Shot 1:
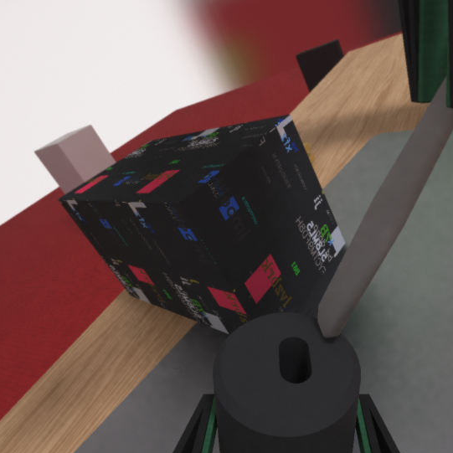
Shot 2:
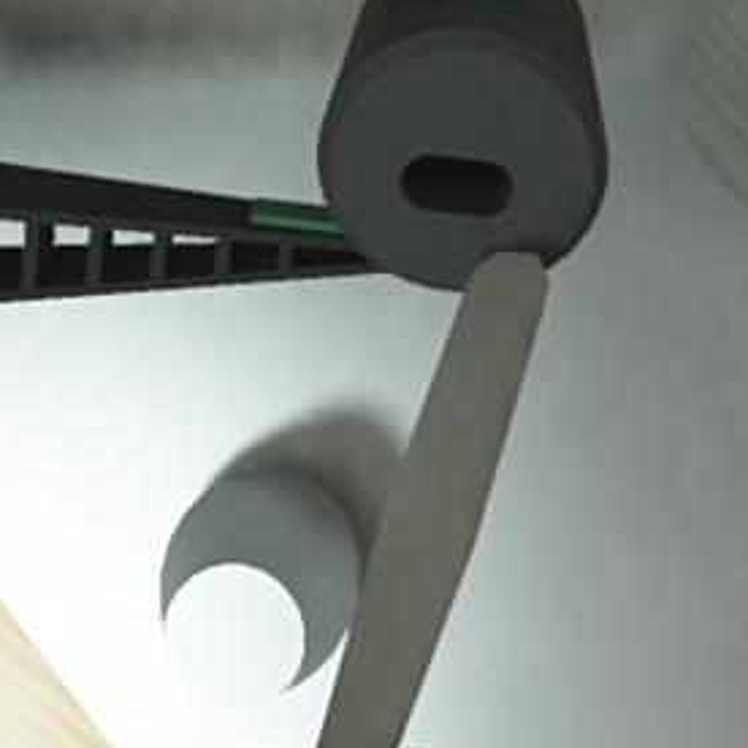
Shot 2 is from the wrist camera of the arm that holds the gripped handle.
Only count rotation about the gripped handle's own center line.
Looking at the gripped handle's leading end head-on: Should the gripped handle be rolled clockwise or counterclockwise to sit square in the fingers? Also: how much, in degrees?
counterclockwise, 14°

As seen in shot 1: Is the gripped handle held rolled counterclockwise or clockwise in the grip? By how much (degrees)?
counterclockwise, 14°

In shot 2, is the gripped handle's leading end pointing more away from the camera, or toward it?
away

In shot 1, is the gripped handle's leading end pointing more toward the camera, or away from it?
away

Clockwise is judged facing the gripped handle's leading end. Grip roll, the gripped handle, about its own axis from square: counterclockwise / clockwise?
clockwise
